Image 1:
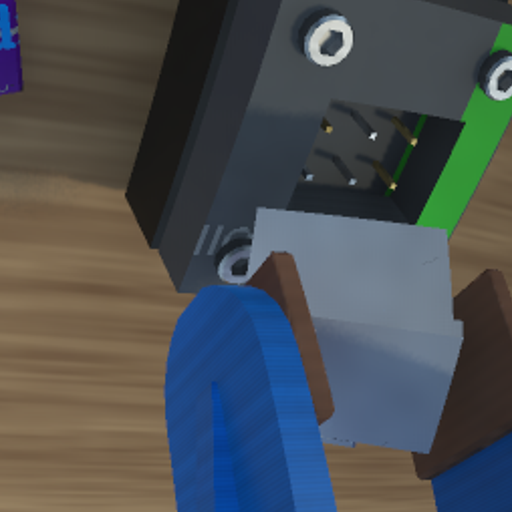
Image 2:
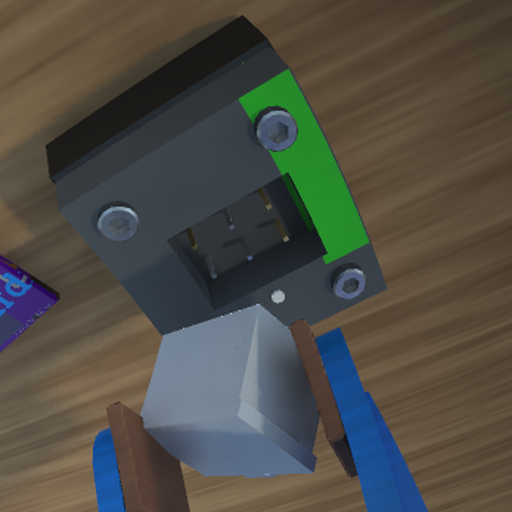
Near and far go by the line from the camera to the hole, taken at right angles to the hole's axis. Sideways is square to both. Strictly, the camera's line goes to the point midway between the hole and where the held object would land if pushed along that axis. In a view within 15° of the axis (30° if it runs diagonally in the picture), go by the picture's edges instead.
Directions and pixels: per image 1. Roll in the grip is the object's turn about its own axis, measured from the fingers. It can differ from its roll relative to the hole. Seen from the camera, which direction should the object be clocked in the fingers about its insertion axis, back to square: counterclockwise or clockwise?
clockwise
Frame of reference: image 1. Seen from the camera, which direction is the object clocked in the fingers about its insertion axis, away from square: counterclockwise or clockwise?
counterclockwise
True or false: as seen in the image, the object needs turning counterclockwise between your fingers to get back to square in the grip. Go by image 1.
False
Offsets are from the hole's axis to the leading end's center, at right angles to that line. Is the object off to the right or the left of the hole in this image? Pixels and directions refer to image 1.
The left
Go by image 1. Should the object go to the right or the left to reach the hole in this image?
The right
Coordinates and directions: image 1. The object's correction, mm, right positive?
9 mm
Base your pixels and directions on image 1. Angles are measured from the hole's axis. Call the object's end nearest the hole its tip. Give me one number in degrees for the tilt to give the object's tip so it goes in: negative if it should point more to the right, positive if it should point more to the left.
+22°
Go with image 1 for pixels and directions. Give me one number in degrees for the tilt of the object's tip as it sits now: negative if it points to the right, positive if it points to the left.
-22°
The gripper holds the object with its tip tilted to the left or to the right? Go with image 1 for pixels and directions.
The tip is tilted to the right.
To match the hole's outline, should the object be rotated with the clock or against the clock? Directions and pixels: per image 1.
with
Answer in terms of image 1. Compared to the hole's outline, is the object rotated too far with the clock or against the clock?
against
